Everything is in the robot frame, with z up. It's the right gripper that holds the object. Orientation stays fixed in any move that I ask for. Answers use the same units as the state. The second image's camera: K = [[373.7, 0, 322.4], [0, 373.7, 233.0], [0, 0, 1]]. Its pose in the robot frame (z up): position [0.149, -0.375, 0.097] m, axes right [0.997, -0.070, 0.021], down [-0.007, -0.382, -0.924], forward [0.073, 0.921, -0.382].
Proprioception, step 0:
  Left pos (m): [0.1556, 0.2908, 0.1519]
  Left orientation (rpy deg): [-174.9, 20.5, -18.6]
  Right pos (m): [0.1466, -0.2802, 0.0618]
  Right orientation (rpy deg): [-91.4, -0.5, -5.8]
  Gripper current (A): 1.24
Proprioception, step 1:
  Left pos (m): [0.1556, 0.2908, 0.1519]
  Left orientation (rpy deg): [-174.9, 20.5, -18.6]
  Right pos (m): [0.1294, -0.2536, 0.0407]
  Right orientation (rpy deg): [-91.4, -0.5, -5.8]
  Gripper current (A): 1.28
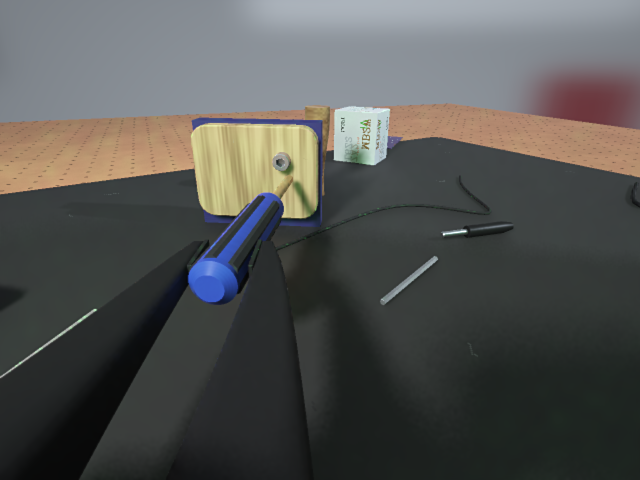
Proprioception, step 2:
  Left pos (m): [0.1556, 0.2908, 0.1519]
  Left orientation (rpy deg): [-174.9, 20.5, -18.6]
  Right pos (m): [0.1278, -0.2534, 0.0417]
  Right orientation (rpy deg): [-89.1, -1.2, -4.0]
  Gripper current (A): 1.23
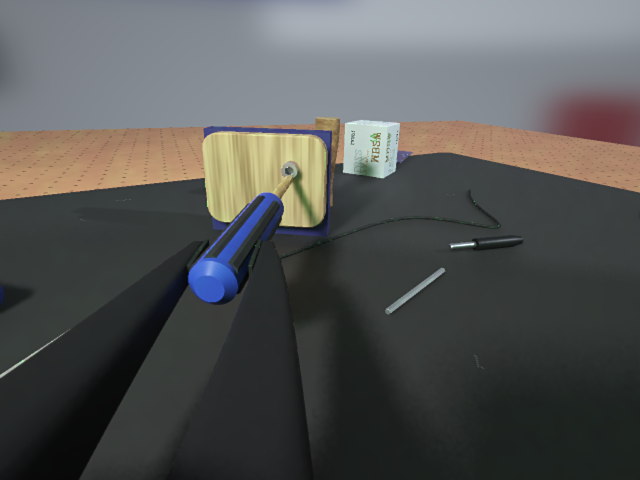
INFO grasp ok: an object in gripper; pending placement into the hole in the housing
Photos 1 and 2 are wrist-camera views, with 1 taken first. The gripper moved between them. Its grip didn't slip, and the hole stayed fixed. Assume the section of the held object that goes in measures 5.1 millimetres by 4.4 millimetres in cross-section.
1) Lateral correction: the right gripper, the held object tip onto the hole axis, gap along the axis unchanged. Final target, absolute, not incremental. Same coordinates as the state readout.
[0.1272, -0.2533, 0.0453]

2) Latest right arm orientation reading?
[-89.1, -1.2, -4.0]
